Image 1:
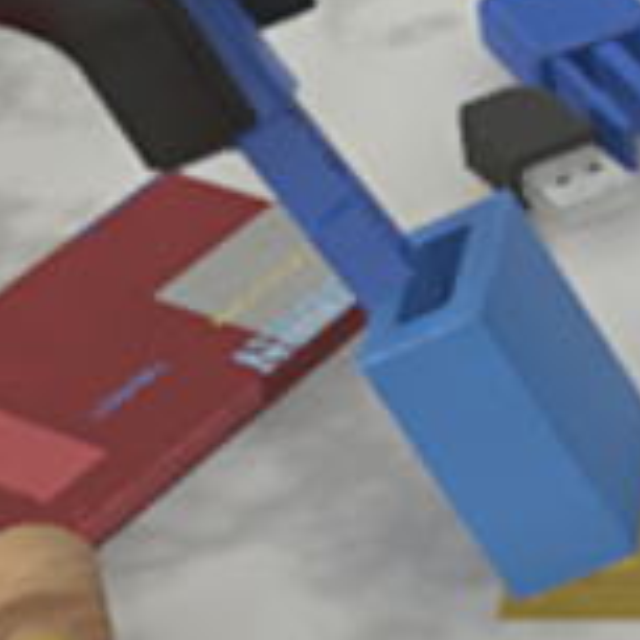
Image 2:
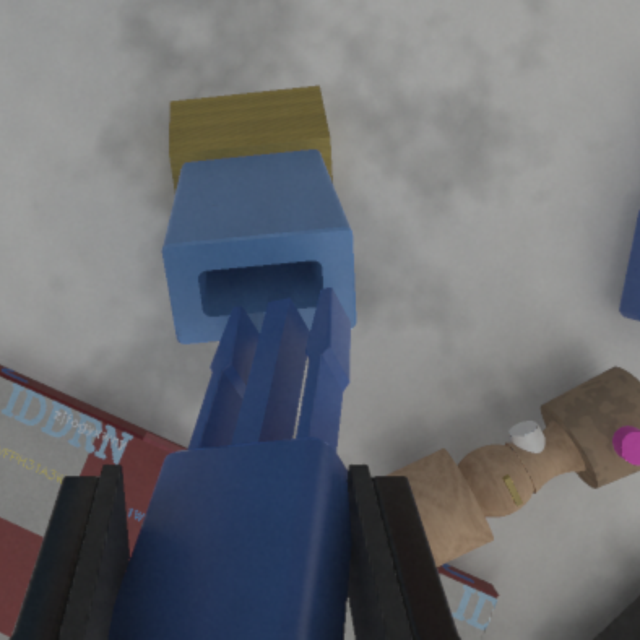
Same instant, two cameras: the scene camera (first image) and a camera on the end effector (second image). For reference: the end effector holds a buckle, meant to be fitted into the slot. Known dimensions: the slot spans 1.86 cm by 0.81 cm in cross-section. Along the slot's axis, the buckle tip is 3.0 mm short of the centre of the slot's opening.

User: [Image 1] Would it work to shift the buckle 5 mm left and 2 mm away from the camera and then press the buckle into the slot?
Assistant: No. That move goes the wrong way. Swing the buckle's back end 5° right and 18° towards the camera, pivoting on its tip. Roll it 20° clockwise, as seen from its back end. Move the buckle 5 mm right and 2 mm away from the camera. Then guide it straight in.

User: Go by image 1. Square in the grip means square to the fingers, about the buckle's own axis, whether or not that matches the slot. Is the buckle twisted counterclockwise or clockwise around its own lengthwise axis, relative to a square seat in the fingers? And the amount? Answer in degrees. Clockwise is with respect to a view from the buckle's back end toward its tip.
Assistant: 28° counterclockwise

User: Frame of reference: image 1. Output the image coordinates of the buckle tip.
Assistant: (393, 282)

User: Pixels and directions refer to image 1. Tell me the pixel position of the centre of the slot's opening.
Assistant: (433, 274)

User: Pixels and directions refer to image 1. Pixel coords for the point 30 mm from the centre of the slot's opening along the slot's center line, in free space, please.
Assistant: (305, 81)

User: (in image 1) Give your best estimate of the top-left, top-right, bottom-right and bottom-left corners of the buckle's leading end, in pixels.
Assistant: (372, 291), (420, 253), (415, 273), (366, 313)

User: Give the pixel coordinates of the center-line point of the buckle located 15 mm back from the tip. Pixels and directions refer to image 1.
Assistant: (316, 185)

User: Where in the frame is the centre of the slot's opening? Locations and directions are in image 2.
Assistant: (261, 289)

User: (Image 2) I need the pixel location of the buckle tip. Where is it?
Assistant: (290, 315)

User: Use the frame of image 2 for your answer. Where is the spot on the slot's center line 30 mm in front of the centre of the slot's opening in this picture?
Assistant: (272, 432)

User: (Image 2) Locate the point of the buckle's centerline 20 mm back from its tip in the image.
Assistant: (265, 432)

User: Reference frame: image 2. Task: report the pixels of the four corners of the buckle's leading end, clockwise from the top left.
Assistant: (231, 307), (331, 286), (351, 323), (253, 341)

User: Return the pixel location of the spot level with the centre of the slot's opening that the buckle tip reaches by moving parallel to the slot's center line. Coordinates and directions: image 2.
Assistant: (288, 304)

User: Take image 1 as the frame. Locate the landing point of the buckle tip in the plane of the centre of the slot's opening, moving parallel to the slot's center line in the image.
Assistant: (406, 301)

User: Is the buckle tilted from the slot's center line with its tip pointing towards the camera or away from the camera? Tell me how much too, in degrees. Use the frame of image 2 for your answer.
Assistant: 12° towards
